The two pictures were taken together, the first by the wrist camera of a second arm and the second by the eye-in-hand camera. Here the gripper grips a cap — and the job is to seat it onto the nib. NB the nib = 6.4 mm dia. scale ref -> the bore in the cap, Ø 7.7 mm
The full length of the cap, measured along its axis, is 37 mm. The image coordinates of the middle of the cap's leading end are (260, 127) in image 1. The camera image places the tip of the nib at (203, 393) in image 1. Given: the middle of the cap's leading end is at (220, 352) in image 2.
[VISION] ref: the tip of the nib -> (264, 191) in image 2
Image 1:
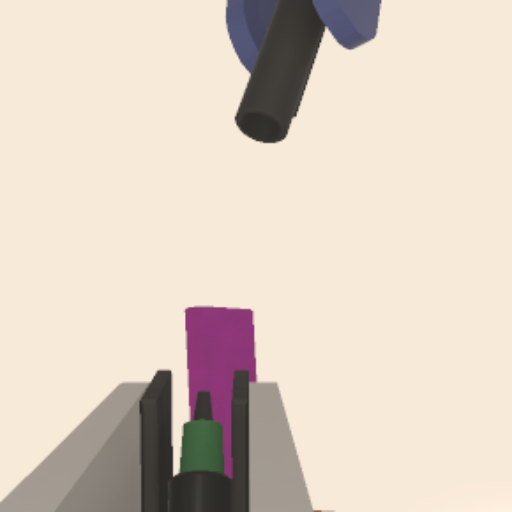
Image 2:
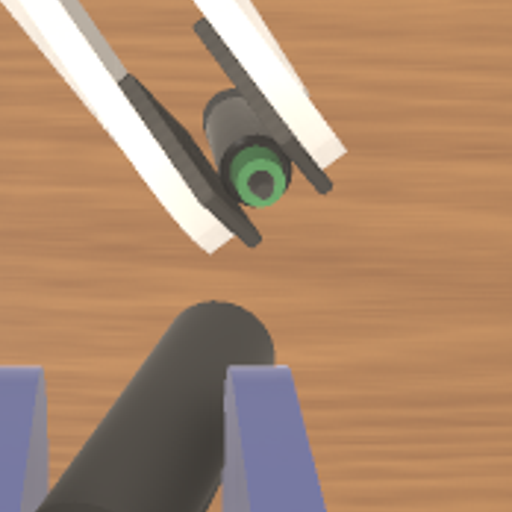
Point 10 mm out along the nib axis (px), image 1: (205, 332)
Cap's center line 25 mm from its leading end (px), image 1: (299, 19)
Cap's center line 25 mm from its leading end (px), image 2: (137, 486)
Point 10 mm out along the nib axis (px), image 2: (272, 208)
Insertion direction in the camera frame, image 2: [0.00, -0.11, 0.99]
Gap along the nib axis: 49.2 mm
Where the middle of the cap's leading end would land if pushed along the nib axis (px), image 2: (197, 229)
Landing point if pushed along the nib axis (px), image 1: (263, 390)

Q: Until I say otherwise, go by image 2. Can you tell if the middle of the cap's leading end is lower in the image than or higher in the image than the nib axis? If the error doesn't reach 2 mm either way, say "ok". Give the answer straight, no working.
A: Lower

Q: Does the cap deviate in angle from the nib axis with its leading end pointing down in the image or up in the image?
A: Up

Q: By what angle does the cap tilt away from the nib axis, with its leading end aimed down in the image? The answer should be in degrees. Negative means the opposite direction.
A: -6
